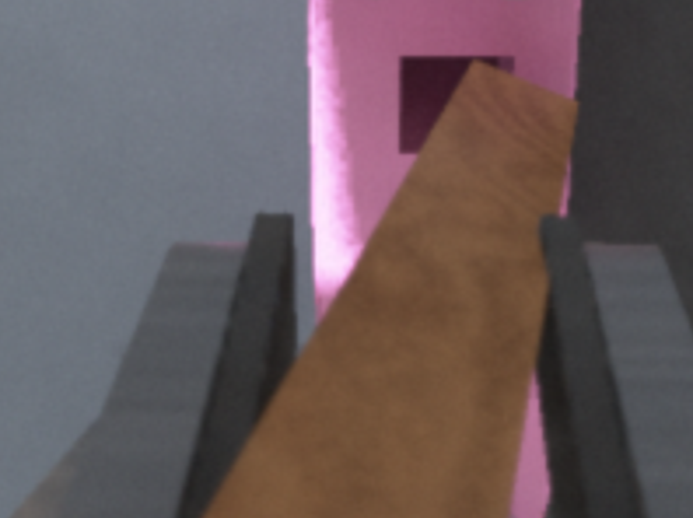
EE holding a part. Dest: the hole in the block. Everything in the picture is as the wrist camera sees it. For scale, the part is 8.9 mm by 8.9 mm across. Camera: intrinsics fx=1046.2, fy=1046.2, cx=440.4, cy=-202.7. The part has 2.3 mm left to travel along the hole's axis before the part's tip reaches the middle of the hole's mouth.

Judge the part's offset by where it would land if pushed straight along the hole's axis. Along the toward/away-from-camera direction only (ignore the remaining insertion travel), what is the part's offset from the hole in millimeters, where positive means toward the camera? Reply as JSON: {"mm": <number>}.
{"mm": -1.1}
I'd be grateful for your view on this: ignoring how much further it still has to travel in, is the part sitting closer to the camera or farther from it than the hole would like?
farther
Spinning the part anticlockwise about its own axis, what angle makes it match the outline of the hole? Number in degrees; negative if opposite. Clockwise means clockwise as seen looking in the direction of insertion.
+17
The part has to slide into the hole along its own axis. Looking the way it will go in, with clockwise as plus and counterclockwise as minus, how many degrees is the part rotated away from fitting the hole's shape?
+17°
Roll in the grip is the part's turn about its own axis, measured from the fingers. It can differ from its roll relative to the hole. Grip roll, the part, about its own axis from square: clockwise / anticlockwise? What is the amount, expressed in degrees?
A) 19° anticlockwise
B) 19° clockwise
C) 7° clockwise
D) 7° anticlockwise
B
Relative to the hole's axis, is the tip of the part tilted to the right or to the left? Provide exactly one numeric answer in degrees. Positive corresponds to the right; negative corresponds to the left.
+9
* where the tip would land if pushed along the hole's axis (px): [505, 114]
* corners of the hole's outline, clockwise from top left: [398, 55], [514, 56], [509, 155], [398, 154]
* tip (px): [507, 131]
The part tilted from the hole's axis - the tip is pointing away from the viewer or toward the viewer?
away
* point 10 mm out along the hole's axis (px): [458, 185]
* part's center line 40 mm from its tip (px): [400, 425]
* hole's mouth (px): [455, 106]
